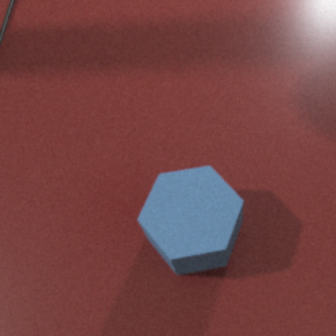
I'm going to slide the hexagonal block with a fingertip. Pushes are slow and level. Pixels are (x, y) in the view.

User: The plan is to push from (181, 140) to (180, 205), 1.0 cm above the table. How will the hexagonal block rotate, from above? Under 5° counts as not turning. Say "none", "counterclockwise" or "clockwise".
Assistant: counterclockwise
